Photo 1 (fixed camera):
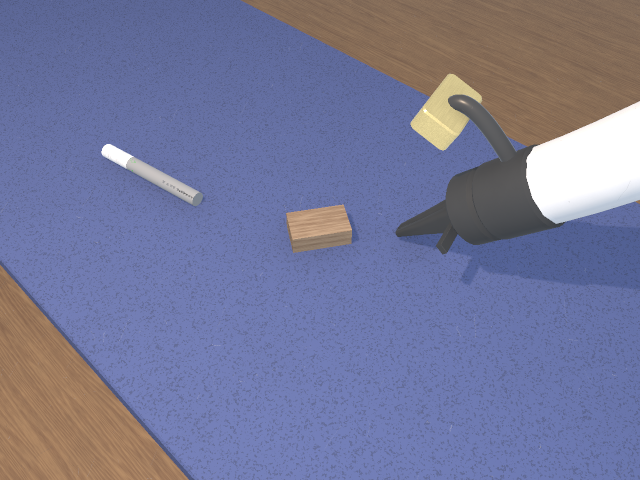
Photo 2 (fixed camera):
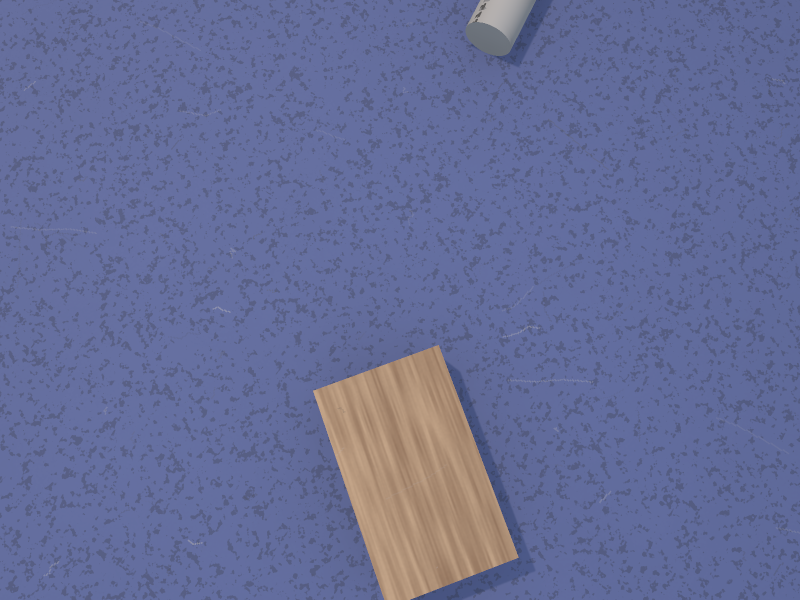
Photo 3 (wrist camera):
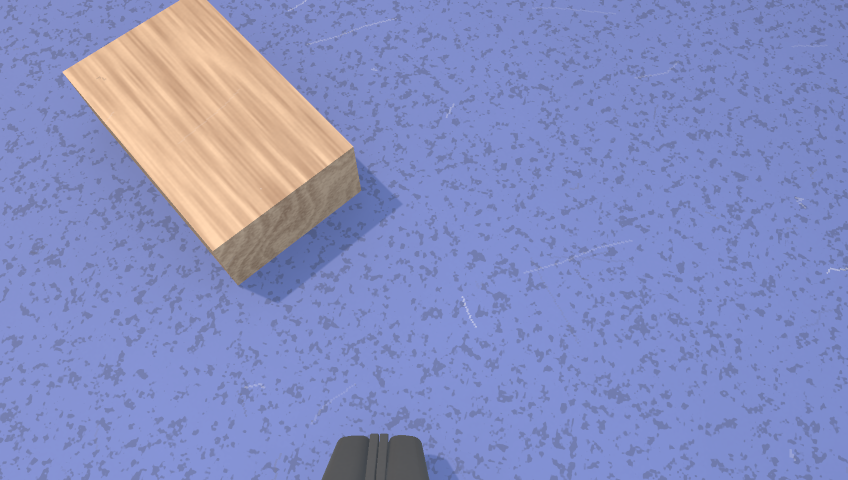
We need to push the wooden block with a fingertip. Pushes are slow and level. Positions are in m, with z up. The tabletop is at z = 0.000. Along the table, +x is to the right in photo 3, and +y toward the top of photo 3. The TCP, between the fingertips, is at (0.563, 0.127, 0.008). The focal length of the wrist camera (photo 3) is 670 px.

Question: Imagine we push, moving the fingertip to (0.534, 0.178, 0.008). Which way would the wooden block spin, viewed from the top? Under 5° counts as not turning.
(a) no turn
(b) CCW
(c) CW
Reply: a

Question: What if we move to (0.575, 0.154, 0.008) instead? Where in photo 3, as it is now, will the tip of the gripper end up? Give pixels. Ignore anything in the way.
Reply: (443, 315)

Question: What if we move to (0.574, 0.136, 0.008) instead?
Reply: (439, 400)

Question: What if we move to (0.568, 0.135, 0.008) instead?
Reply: (409, 406)
